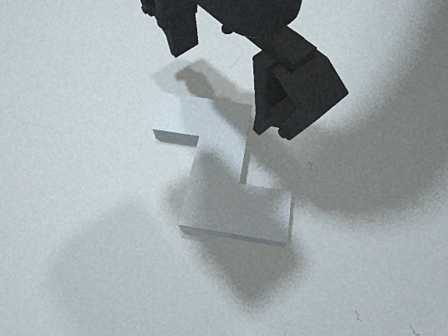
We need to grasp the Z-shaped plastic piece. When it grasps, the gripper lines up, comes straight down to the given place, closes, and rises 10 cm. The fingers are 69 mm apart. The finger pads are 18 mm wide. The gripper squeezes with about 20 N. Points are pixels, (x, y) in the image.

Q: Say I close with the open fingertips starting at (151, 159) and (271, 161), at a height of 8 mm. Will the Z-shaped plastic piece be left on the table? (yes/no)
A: no
